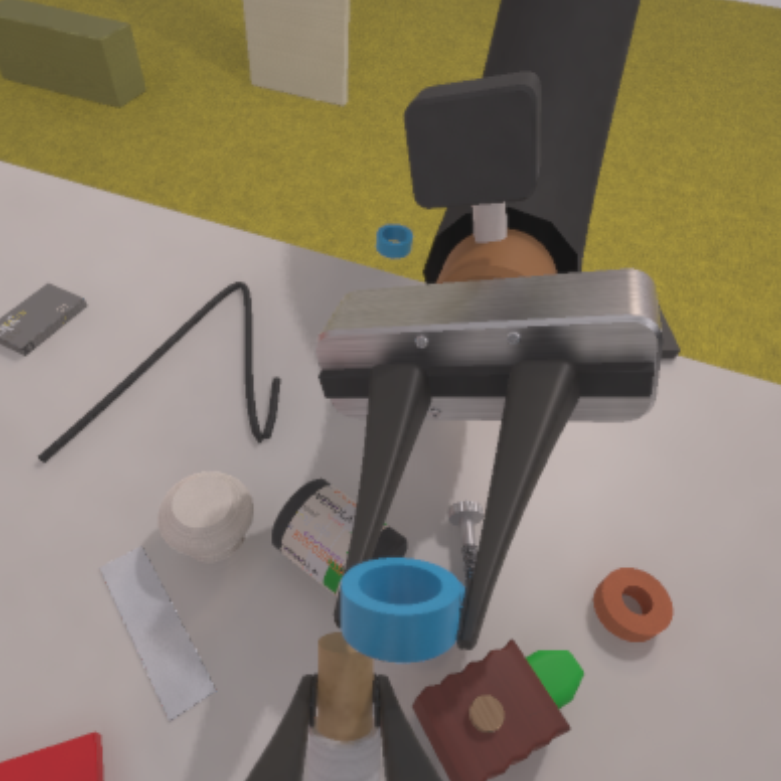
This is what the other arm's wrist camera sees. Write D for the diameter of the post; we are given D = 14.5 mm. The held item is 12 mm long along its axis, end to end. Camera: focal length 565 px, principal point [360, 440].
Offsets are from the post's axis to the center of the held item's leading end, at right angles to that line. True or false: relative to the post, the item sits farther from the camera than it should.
False
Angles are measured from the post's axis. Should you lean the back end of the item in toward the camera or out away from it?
away
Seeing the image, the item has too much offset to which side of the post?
The right
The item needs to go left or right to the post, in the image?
Left
